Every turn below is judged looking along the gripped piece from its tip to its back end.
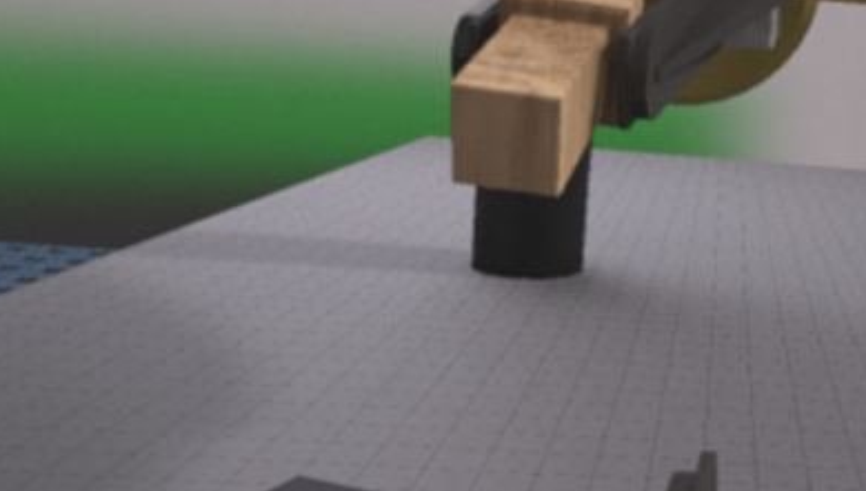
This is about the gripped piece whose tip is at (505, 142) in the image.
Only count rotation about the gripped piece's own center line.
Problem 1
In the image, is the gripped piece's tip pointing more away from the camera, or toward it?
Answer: Toward

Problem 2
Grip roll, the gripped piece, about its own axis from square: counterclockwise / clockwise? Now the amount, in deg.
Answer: Clockwise, 5 deg
